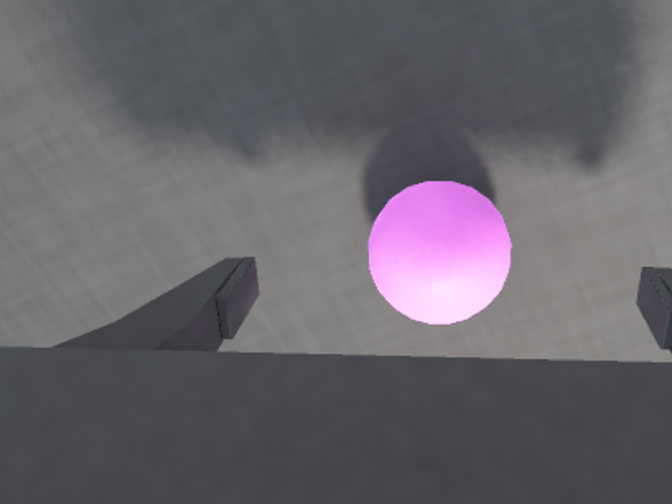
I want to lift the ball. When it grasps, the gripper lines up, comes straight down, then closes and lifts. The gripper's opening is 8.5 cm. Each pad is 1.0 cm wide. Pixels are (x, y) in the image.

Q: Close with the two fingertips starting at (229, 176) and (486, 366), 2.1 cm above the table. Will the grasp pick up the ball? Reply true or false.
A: false
